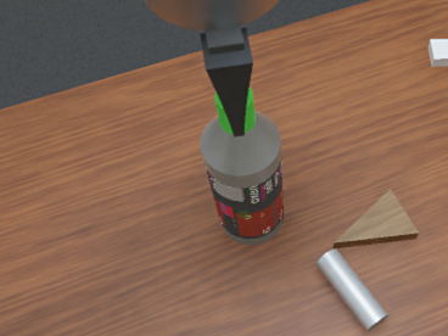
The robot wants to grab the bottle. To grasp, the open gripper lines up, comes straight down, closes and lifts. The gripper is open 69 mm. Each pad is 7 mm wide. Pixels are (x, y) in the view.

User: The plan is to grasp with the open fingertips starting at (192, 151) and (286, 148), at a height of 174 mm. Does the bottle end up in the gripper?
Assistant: No
